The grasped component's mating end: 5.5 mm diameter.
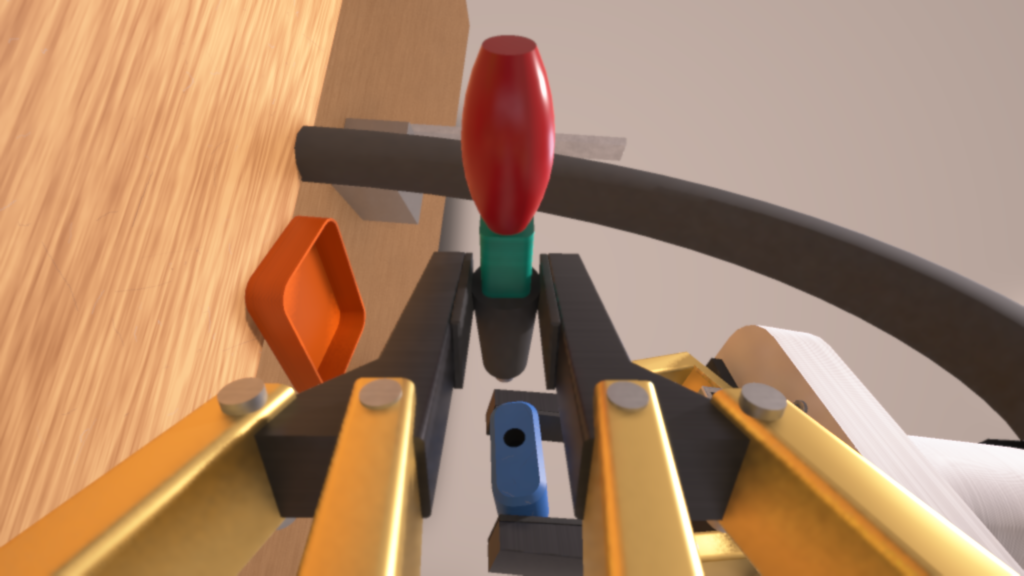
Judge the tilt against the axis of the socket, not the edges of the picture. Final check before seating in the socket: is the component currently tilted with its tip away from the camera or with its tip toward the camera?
It is tilted with its tip 10° away from the camera.
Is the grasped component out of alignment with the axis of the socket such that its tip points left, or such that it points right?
Left
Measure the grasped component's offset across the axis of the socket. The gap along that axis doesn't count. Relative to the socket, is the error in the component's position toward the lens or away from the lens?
Away from the lens
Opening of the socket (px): (514, 437)
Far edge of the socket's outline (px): (512, 428)
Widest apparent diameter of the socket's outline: 23 px
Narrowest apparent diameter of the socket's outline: 20 px
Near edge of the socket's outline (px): (515, 447)
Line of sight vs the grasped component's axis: 32 degrees
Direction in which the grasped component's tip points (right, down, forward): [-0.02, 0.68, 0.73]
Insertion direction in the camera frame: [0.10, 0.78, 0.61]
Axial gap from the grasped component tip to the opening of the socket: 19.1 mm
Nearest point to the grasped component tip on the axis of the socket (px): (507, 392)
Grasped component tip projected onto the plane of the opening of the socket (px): (511, 419)
